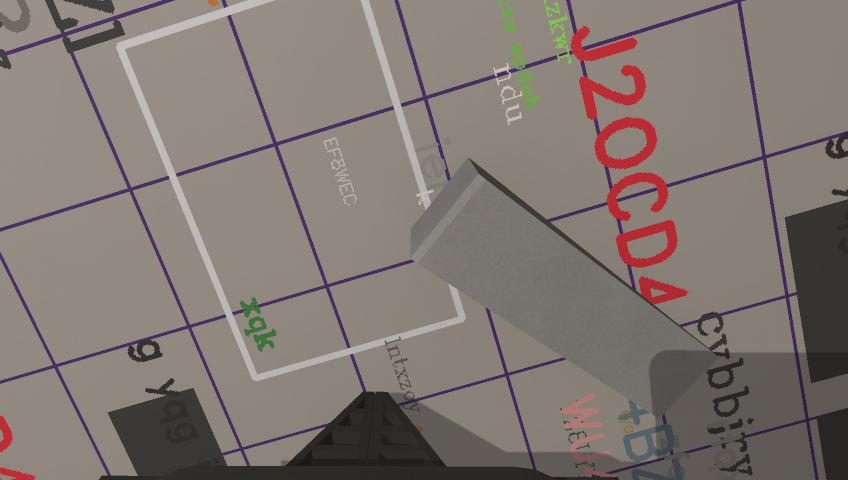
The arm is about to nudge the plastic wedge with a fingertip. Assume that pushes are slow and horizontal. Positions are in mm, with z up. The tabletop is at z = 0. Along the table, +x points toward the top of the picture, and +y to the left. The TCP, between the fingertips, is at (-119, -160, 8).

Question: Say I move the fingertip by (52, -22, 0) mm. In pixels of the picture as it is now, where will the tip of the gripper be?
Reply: (460, 212)

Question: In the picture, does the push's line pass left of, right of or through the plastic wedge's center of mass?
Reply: Left of it

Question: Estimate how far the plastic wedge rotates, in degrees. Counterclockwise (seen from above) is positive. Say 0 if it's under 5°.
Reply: -24
